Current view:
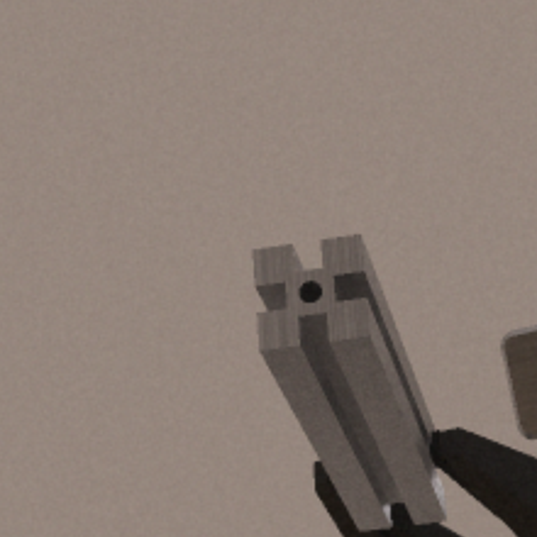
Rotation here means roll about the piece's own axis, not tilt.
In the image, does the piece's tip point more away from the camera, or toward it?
toward

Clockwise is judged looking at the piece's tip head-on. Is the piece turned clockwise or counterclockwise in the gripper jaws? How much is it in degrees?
1° clockwise

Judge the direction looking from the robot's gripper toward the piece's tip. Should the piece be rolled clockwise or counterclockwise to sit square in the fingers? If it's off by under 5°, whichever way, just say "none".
none

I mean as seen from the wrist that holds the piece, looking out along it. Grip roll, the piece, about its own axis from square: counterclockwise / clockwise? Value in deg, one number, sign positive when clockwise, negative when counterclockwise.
-1
